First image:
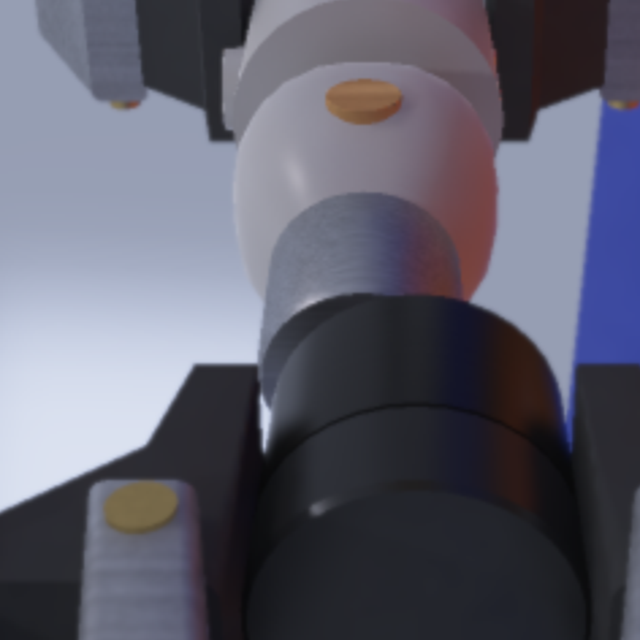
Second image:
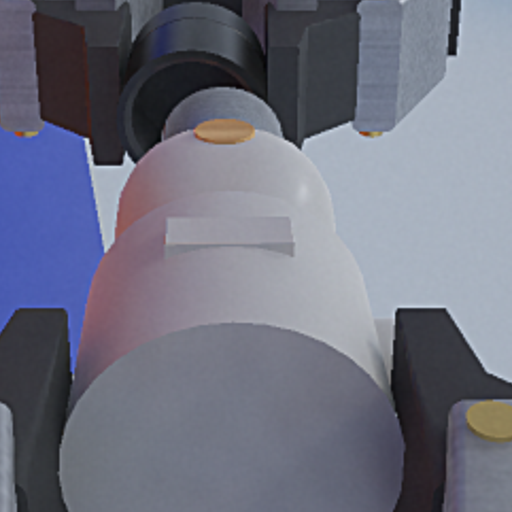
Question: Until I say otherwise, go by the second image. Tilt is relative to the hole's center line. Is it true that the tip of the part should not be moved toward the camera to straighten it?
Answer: No

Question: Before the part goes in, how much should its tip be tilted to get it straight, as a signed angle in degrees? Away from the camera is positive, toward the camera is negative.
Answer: -2.1°

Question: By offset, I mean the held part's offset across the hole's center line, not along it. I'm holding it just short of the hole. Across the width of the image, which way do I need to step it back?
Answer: To the left.

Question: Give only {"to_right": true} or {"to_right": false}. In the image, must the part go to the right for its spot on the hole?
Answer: {"to_right": false}
